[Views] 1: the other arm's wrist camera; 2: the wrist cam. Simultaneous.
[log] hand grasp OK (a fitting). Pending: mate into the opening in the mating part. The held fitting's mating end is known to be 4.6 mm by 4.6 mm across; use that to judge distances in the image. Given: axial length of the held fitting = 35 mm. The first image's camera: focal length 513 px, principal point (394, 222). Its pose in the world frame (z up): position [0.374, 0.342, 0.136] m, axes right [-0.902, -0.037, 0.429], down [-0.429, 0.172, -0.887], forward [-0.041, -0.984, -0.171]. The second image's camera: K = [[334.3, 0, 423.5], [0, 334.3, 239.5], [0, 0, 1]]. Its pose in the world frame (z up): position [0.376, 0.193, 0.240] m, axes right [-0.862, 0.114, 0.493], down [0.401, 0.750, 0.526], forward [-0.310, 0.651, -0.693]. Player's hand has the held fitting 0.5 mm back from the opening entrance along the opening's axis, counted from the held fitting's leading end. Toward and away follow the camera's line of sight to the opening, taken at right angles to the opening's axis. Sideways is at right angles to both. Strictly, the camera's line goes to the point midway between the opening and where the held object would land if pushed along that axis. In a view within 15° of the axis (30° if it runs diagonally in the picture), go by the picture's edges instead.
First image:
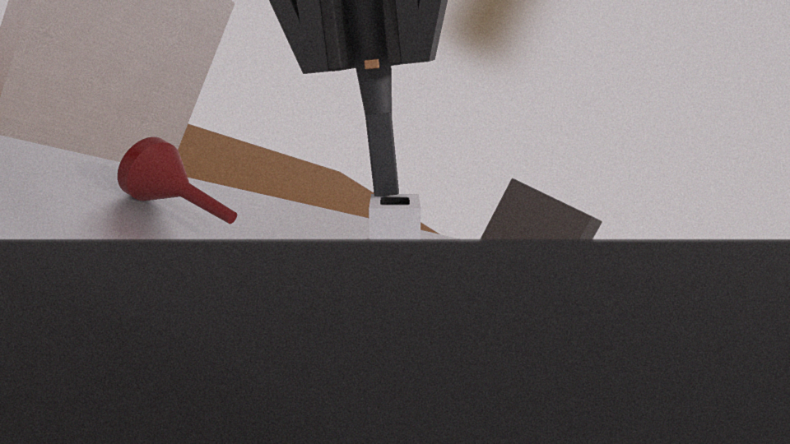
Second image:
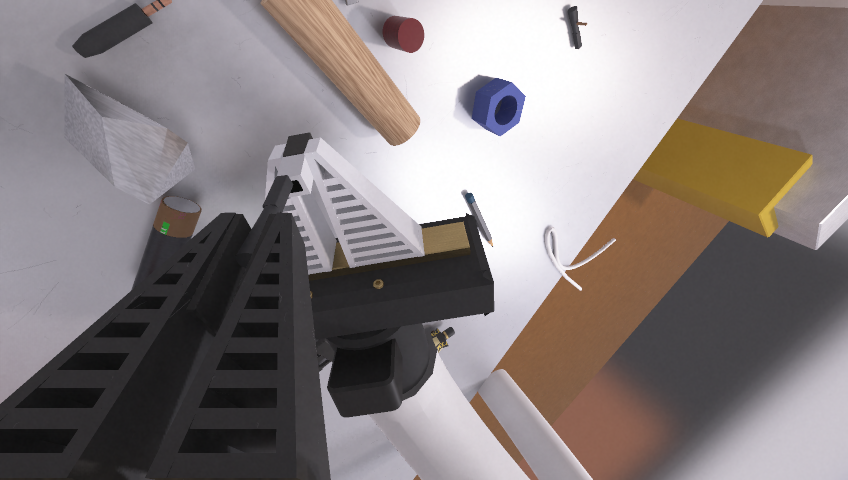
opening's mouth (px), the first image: (395, 200)
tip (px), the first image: (386, 192)
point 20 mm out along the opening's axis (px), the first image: (395, 86)
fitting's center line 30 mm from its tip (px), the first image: (368, 20)
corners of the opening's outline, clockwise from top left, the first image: (380, 196), (409, 196), (410, 205), (379, 205)
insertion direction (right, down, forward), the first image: [0.00, 0.95, 0.32]
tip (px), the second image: (284, 180)
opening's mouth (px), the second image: (293, 186)
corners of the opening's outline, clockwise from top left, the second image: (283, 182), (297, 179), (303, 190), (289, 193)
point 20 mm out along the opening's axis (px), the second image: (284, 227)
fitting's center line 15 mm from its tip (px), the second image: (271, 210)
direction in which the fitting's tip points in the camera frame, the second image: [0.00, -0.76, 0.65]
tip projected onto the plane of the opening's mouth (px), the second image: (284, 179)
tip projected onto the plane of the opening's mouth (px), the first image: (386, 195)
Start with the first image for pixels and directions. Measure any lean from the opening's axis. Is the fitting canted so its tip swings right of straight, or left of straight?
Right
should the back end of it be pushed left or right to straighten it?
right
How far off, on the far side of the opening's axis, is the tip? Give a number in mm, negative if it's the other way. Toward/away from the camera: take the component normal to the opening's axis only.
3.6
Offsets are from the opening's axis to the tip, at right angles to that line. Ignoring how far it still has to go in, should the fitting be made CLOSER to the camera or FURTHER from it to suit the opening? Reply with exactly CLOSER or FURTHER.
CLOSER
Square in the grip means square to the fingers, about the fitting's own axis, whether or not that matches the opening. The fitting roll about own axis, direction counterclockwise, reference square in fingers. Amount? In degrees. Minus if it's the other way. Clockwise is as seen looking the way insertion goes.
9
